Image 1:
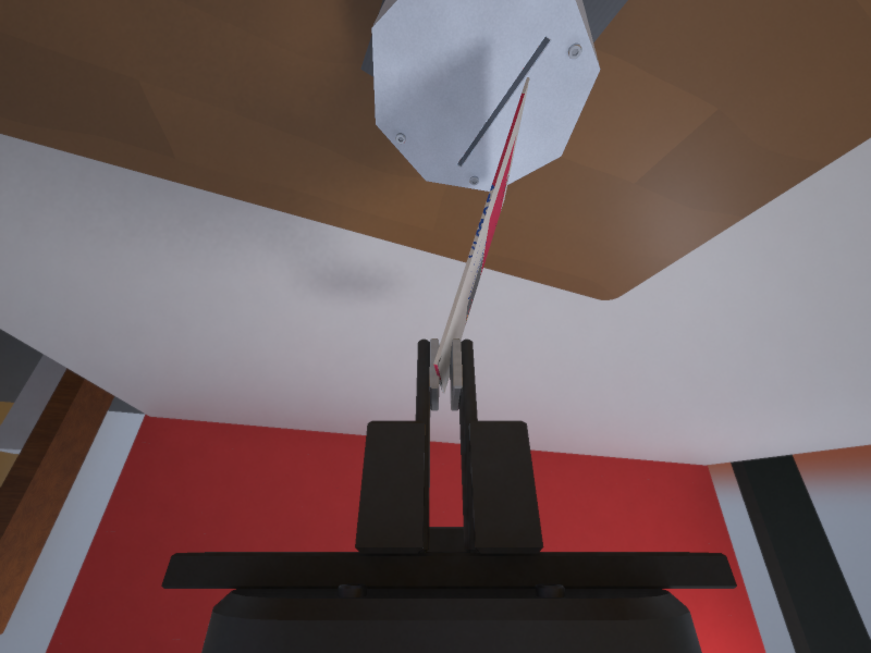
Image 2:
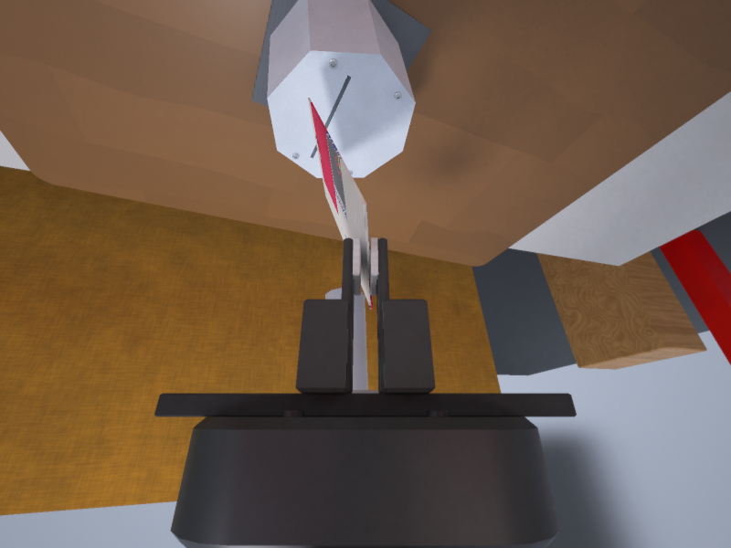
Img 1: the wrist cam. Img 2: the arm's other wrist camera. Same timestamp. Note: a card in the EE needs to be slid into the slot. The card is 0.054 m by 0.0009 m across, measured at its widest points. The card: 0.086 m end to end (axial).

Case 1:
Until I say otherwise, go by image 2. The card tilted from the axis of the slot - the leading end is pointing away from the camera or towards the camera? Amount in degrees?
away, 15 degrees
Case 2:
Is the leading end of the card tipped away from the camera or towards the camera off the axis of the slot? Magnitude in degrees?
away, 15 degrees
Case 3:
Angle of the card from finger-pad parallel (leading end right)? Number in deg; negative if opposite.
-18
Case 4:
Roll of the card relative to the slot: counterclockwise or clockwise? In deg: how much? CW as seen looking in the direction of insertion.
counterclockwise, 29 degrees
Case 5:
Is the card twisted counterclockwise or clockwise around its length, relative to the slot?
counterclockwise
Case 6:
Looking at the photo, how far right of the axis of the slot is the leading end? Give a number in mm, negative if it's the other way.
-6.6
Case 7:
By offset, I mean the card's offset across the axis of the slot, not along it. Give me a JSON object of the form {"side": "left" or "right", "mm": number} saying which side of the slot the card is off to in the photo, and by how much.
{"side": "left", "mm": 6.6}
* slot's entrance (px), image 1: (496, 112)
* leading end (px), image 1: (513, 150)
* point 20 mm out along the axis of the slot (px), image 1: (495, 142)
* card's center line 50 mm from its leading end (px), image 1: (474, 274)
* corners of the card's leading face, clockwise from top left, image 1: (526, 81), (529, 81), (505, 197), (502, 196)
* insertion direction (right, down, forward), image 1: [0.11, -0.85, 0.51]
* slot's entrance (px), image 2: (328, 122)
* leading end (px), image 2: (318, 153)
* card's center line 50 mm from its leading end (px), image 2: (342, 207)
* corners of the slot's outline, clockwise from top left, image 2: (347, 76), (351, 78), (313, 158), (310, 157)
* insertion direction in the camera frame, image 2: [-0.11, -0.89, 0.44]
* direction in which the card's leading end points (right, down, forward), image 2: [-0.31, -0.72, 0.62]
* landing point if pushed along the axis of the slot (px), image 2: (316, 123)
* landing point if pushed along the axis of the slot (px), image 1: (513, 113)
